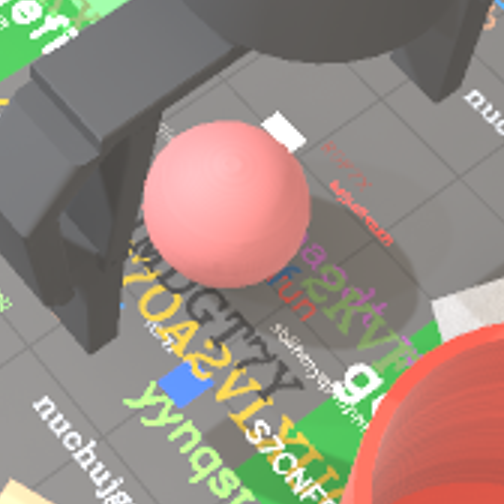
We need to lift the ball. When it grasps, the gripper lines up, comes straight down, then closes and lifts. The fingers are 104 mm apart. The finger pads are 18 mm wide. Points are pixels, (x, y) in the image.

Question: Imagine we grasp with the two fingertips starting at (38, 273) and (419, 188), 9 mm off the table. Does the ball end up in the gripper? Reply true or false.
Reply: true
